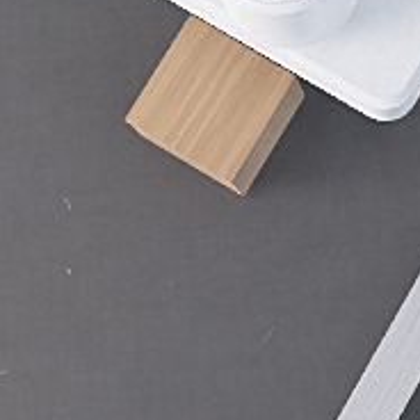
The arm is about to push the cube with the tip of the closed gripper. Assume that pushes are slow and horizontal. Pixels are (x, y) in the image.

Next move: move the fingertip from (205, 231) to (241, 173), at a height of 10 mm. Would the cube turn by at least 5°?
Yes

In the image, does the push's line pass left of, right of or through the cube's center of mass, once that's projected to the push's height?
Right of it

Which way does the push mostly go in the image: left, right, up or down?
up
